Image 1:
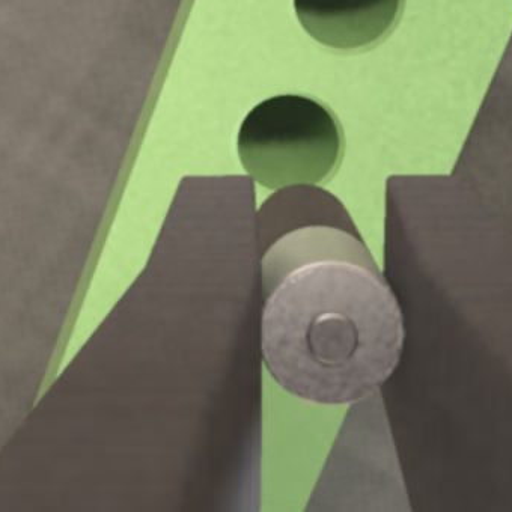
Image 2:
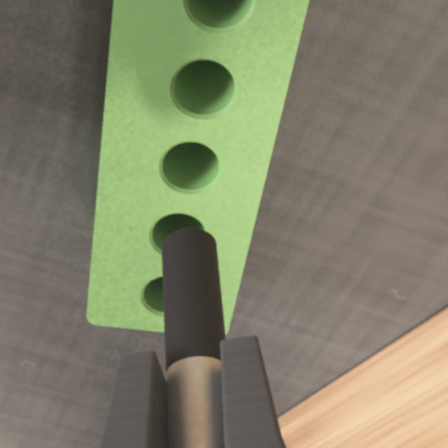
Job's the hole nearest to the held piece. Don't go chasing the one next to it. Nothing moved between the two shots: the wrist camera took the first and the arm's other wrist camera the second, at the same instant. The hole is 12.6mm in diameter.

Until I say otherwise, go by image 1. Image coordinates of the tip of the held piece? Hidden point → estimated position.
(302, 233)

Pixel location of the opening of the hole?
(288, 145)

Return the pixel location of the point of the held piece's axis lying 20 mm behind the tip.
(312, 270)

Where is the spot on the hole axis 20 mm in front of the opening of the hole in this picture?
(297, 198)

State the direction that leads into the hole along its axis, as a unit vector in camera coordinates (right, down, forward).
[0.03, -0.26, 0.97]

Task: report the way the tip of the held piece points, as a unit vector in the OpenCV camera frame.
[0.05, -0.07, 1.00]

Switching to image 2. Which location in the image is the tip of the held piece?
(188, 244)

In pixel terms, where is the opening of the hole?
(190, 168)

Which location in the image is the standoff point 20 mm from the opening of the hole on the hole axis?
(190, 223)

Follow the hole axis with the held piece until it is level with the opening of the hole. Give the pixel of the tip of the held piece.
(189, 164)

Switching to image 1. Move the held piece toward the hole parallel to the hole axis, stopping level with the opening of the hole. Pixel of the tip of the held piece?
(288, 154)

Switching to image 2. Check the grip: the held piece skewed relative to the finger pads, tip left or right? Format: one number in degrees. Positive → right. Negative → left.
-0.8

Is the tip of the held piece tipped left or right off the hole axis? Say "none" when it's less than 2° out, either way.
left

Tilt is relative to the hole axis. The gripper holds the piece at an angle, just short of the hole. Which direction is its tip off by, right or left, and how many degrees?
Left, 3.2 degrees

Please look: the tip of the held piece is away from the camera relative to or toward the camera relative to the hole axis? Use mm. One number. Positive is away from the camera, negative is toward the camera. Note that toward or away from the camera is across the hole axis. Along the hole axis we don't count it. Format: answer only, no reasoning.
-1.1

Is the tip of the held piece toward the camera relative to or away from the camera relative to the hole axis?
toward

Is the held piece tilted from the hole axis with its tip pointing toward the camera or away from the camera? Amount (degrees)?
10.6° toward

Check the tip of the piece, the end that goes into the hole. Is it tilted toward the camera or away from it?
Toward the camera

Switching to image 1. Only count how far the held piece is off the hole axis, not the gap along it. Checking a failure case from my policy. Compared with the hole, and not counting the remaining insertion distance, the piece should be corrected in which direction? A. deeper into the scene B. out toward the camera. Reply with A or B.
B
